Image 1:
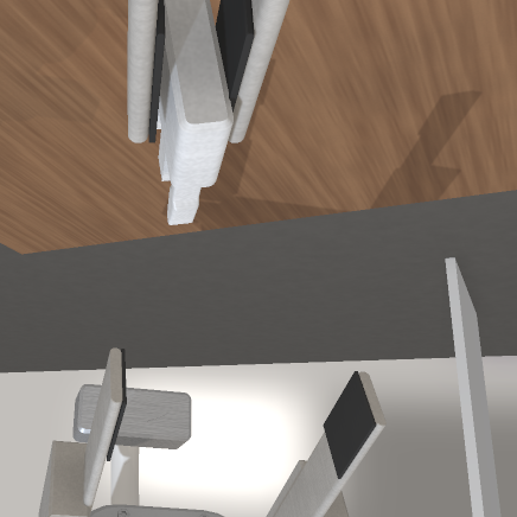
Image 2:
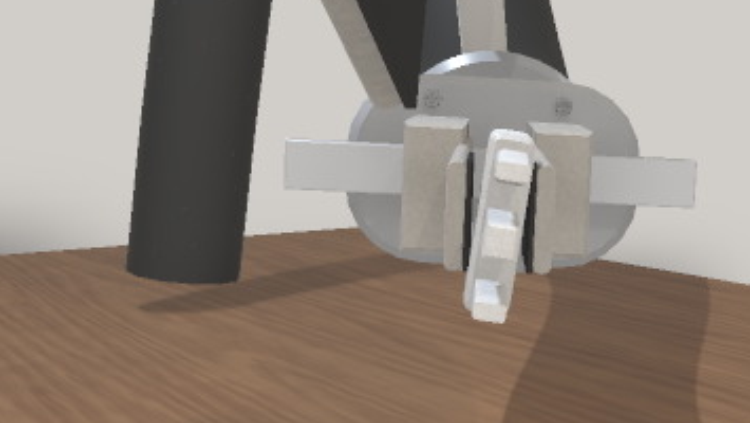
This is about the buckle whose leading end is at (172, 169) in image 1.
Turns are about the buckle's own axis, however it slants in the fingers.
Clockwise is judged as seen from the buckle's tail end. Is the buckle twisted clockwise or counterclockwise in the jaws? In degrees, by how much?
6.8° counterclockwise
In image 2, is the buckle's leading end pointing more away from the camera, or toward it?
toward
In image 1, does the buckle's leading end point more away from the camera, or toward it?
away
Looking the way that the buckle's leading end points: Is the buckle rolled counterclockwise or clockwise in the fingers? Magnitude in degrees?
6.8° counterclockwise
